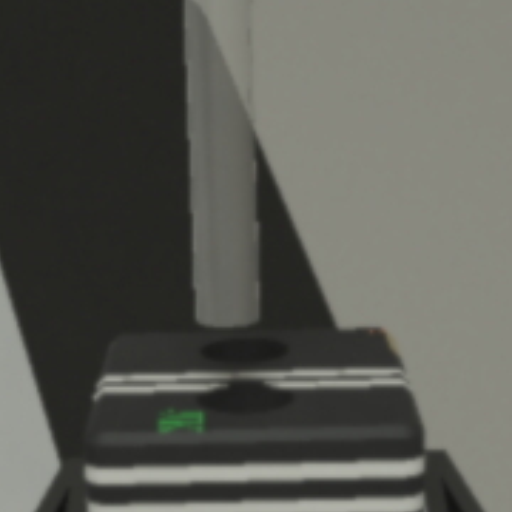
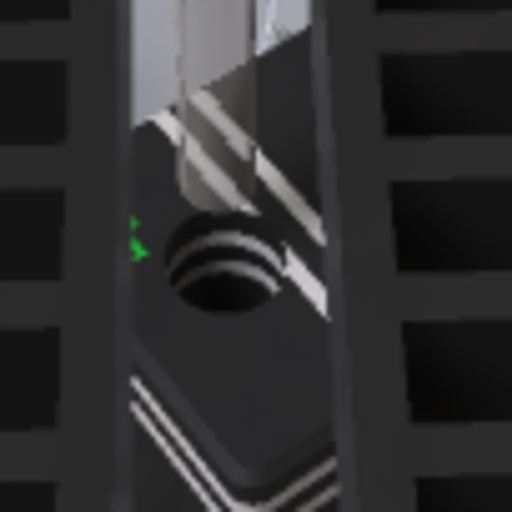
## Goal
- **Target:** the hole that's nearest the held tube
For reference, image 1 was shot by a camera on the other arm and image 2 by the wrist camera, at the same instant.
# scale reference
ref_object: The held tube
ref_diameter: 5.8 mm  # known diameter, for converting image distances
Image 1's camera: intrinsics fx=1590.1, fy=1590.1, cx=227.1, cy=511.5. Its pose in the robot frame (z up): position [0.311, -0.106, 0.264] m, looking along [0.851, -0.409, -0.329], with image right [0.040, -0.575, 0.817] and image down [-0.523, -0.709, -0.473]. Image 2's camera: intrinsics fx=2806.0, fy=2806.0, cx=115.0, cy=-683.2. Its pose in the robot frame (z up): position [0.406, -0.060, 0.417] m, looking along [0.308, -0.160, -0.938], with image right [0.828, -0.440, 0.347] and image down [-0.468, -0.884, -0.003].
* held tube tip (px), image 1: (227, 318)
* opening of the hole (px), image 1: (245, 397)
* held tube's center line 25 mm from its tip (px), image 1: (219, 39)
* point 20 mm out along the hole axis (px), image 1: (239, 185)
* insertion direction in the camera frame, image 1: [0.03, 0.93, 0.37]
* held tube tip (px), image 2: (218, 180)
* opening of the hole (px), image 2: (225, 260)
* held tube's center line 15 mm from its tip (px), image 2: (215, 46)
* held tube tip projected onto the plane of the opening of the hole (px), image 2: (219, 243)
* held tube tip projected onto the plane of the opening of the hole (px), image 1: (230, 396)
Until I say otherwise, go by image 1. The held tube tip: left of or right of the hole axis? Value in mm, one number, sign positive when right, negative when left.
-1.4
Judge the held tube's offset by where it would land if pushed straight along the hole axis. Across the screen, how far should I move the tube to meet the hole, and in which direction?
1.4 mm to the right
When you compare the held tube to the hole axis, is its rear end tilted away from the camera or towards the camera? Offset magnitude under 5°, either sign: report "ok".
ok
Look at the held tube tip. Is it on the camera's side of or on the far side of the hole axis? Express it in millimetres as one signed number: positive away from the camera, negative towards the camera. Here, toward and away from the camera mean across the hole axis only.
0.6
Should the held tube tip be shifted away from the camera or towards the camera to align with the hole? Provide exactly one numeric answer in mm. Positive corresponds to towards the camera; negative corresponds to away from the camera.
0.6
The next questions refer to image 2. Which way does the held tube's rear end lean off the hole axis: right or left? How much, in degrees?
0°
